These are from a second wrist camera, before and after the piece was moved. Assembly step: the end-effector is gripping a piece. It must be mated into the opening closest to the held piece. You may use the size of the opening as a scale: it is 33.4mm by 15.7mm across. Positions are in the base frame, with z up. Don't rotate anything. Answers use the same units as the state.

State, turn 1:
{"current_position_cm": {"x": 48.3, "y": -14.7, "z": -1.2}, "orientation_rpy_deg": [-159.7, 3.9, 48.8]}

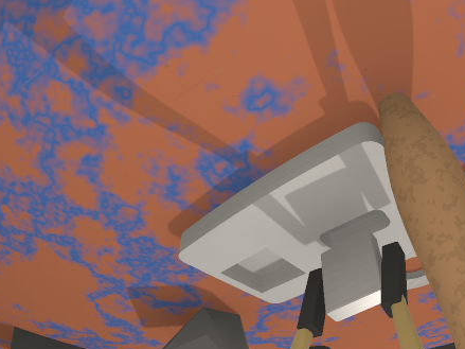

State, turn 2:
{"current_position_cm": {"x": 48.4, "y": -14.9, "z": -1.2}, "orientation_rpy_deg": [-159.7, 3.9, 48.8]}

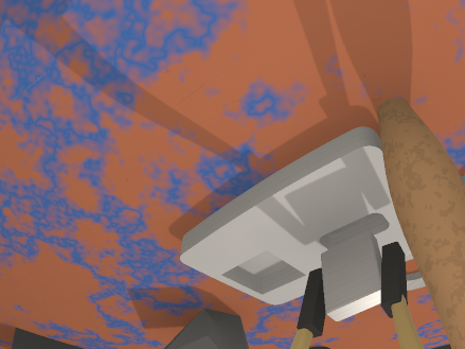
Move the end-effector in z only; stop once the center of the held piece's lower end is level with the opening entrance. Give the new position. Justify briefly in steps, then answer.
Now at {"x": 48.4, "y": -14.9, "z": -1.2}
Move by {"x": 0.0, "y": 0.0, "z": -0.5}
x: 48.4 + 0.0 = 48.4
y: -14.9 + 0.0 = -14.9
z: -1.2 - 0.5 = -1.7
So: {"x": 48.4, "y": -14.9, "z": -1.7}

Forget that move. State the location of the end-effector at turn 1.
{"x": 48.3, "y": -14.7, "z": -1.2}
